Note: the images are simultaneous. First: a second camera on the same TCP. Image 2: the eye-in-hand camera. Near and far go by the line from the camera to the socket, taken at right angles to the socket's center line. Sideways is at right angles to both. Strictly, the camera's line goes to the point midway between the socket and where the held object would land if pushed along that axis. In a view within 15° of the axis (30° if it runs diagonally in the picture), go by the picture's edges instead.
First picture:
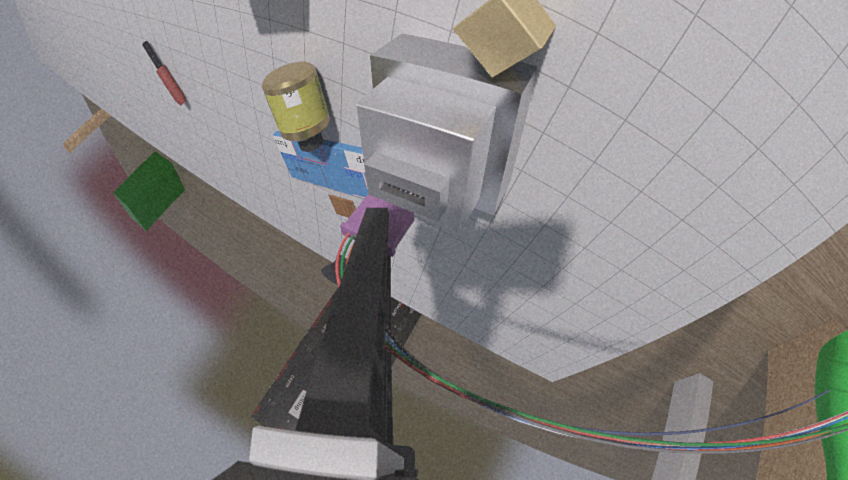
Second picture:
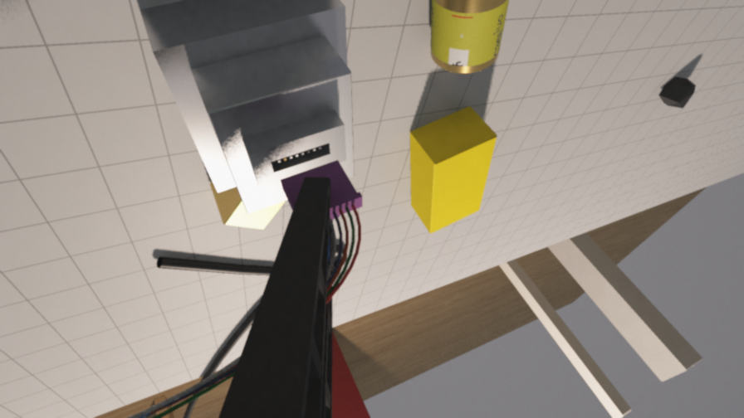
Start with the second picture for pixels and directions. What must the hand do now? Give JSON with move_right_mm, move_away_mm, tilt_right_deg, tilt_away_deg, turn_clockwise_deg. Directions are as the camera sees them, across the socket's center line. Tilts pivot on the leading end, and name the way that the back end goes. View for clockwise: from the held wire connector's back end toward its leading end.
{"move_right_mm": 0.0, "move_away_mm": 0.0, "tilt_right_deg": 0, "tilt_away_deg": 0, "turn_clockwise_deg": 0}
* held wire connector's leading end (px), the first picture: (391, 206)
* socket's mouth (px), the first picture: (401, 193)
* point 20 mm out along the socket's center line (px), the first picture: (372, 231)
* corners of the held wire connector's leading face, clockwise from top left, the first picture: (368, 193), (414, 212), (414, 220), (369, 202)
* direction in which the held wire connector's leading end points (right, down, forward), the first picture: [0.45, -0.72, 0.52]
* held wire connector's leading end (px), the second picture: (309, 173)
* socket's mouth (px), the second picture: (301, 157)
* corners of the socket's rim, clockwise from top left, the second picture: (270, 161), (329, 142), (330, 154), (273, 172)
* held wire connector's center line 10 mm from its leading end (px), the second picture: (321, 196)
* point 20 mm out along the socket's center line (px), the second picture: (325, 202)
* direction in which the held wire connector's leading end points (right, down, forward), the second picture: [-0.43, -0.74, 0.52]
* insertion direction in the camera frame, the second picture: [-0.43, -0.74, 0.52]
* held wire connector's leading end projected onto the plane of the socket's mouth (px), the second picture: (301, 157)
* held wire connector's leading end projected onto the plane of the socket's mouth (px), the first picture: (401, 193)
